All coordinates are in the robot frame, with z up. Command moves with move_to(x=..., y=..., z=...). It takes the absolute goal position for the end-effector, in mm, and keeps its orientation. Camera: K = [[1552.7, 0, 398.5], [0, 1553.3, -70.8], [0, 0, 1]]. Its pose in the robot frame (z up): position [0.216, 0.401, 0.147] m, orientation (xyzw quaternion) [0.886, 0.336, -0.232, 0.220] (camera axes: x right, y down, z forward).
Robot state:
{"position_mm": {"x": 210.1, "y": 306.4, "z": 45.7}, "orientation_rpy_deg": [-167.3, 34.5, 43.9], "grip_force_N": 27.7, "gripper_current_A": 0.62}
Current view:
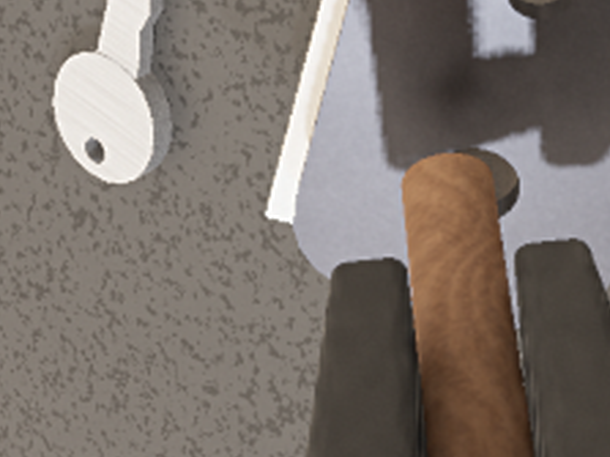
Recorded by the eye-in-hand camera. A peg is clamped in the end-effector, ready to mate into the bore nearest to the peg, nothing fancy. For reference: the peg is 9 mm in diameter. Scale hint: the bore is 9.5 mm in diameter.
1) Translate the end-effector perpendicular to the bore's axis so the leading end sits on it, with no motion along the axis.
move_to(x=215.0, y=302.7, z=43.6)
